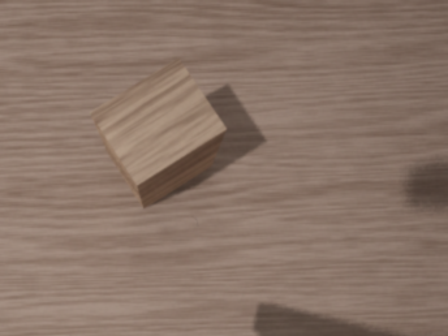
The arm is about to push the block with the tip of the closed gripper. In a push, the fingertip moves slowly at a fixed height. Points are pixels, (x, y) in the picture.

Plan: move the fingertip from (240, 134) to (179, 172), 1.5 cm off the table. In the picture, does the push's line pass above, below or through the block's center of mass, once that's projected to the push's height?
Below it

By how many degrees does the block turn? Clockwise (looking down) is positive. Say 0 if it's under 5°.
44
